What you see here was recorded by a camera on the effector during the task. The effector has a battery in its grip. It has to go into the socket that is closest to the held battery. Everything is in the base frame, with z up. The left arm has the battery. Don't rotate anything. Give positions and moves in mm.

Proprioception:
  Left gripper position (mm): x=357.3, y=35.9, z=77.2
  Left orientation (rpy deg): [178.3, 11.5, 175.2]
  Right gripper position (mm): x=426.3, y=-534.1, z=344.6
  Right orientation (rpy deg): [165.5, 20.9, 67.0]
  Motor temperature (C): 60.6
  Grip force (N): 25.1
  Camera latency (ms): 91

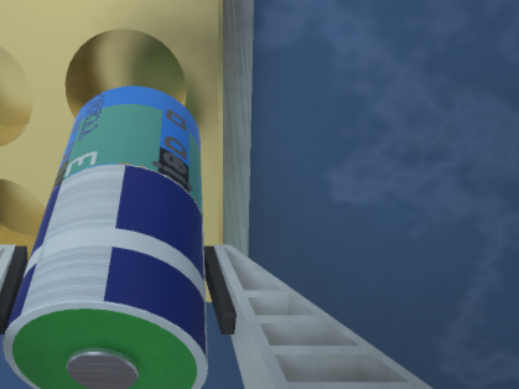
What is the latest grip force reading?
25.1 N
